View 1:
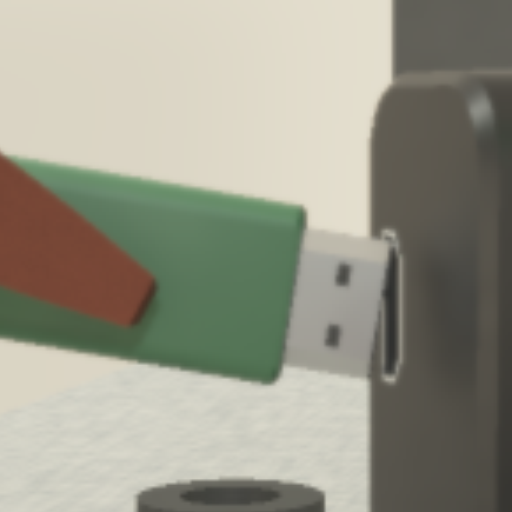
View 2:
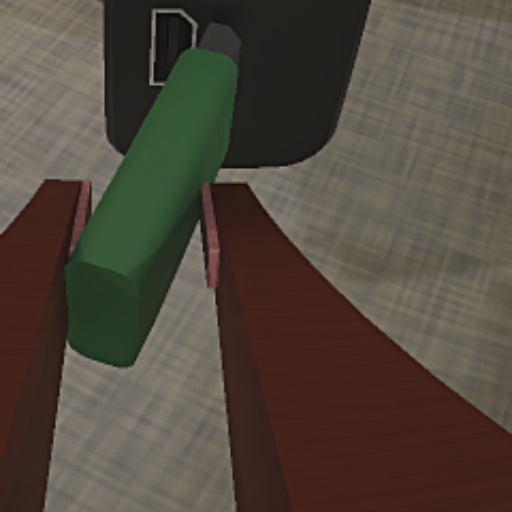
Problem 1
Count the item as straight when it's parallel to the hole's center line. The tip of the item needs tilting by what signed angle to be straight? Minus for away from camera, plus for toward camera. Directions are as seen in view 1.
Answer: -18°
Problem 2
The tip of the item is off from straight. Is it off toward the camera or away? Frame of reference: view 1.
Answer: toward
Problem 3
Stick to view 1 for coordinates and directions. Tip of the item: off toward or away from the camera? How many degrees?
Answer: Toward, 18°
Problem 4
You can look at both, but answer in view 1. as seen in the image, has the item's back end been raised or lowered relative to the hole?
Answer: it's been raised.
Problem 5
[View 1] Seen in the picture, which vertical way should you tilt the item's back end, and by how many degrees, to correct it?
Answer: Down, 11°
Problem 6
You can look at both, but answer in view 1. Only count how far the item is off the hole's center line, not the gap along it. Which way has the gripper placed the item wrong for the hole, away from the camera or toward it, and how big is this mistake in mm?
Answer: Toward the camera, 6.9 mm.
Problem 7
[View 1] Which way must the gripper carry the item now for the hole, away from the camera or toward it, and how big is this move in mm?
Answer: Away from the camera, 6.9 mm.
